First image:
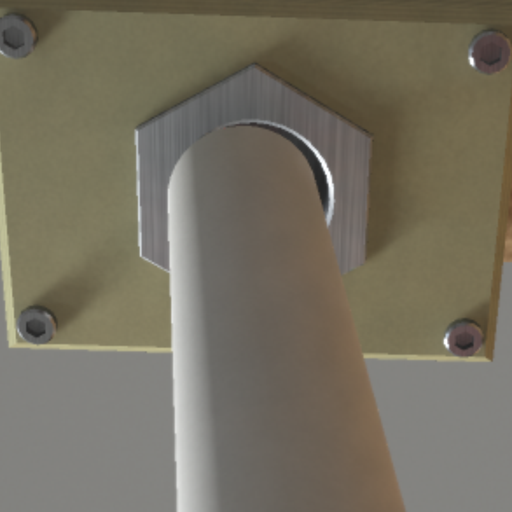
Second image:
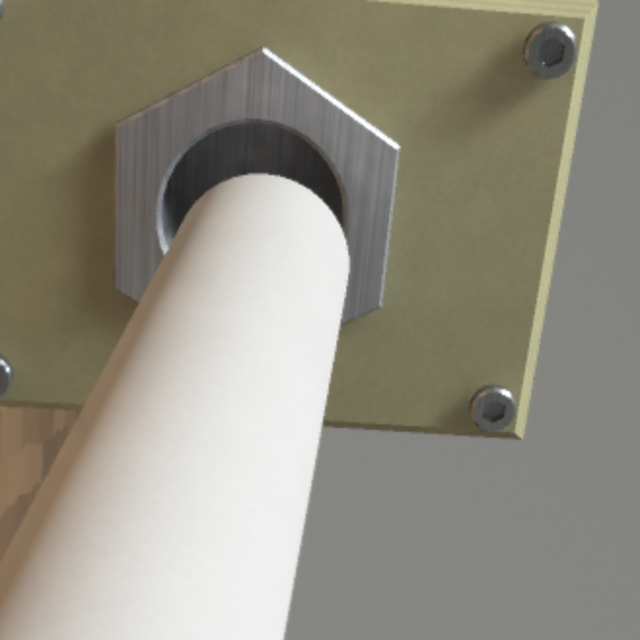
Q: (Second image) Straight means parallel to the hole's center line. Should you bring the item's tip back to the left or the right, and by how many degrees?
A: The left, 6°
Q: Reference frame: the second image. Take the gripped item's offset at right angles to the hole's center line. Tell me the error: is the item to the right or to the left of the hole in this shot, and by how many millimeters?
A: To the right, 1.0 millimeters
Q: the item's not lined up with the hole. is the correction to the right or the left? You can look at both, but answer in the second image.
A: to the left
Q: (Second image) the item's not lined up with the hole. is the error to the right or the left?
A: to the right
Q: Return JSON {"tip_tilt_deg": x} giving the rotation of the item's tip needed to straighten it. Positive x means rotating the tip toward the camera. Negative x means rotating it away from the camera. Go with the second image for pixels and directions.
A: {"tip_tilt_deg": 2}
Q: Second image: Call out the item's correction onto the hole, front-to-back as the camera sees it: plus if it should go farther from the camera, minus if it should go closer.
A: -3.2 mm
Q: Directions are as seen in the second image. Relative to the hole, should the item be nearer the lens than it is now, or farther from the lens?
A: Nearer
